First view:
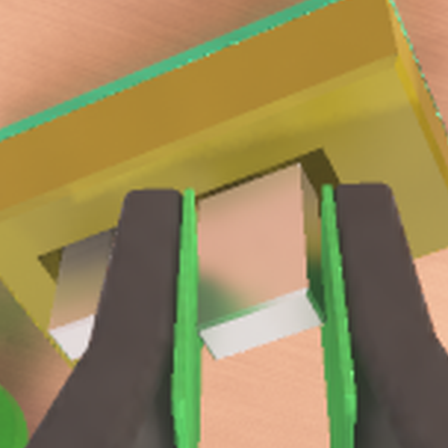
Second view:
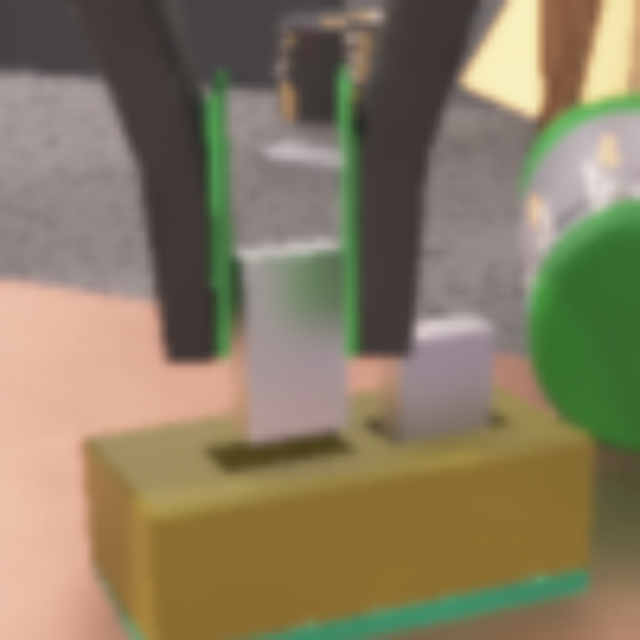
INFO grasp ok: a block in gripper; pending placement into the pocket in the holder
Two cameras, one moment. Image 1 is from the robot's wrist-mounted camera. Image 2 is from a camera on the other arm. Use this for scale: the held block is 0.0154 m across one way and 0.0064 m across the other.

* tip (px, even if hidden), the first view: [258, 196]
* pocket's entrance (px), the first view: [272, 202]
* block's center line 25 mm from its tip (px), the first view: [260, 317]
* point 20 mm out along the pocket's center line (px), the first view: [276, 293]
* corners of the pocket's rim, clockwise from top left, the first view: [190, 197], [322, 147], [353, 207], [225, 254]
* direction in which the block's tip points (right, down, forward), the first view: [-0.01, -0.61, 0.79]
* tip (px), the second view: [291, 431]
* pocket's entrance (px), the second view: [278, 449]
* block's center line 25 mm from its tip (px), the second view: [287, 263]
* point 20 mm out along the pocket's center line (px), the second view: [274, 320]
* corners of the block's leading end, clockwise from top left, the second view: [239, 433], [328, 418], [343, 429], [252, 444]
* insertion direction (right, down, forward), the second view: [0.05, 0.94, 0.35]
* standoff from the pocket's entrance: 4.5 mm
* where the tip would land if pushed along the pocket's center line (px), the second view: [292, 460]
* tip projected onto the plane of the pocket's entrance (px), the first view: [257, 177]

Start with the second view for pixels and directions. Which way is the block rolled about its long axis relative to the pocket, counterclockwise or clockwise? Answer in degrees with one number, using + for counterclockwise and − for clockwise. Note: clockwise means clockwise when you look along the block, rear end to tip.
0.0

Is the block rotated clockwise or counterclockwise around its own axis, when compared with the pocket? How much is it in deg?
0.0°

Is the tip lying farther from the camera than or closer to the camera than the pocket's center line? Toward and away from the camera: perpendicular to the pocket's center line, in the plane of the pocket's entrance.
closer

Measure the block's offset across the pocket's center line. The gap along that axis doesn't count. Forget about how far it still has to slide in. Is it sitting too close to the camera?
Yes

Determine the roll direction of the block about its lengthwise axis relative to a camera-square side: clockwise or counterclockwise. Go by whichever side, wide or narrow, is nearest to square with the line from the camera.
counterclockwise

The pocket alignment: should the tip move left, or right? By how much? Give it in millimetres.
left, 1.9 mm

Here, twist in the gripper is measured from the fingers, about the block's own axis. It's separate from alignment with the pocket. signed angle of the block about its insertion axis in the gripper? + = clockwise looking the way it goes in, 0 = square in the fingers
-23.2°

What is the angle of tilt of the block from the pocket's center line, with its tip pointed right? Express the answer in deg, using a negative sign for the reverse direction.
-0.4

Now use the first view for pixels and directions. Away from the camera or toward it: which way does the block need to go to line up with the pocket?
away
